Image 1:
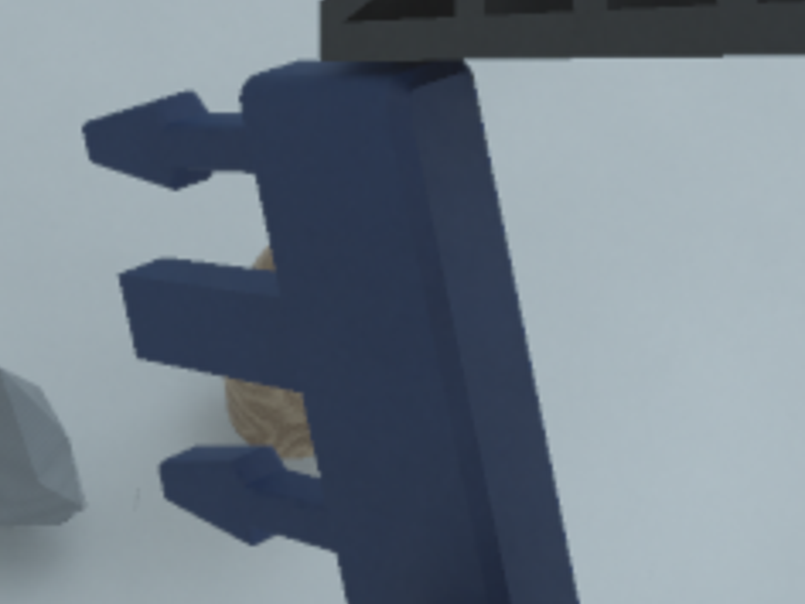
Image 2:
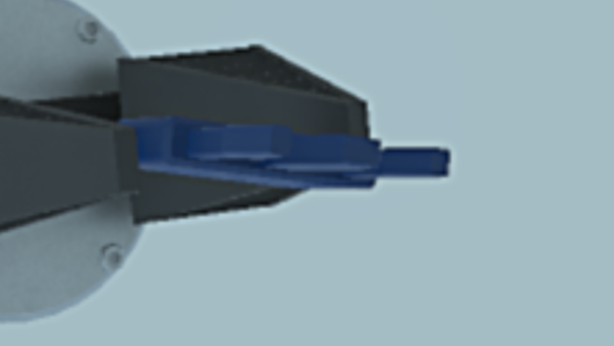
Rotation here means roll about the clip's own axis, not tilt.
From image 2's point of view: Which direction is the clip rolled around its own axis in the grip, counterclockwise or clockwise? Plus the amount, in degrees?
12 degrees clockwise
